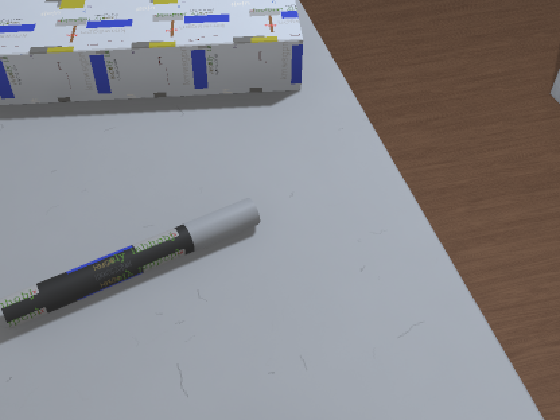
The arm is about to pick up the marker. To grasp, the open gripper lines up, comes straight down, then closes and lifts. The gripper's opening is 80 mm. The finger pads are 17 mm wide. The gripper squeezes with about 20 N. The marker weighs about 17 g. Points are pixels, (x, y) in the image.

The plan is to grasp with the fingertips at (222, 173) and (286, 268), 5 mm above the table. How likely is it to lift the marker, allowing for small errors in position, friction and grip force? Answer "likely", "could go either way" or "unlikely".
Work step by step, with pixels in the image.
Way in: clear.
The fingers overlap it by 11 mm from their tips.
Width at the pads: 15 mm
Once gripped, the pads press on it head-on.
Weight: about 17 g
Center of mass: (137, 259), 66 mm horizontally from the middle of where it's gripped
The pads can hold that.
Answer: likely
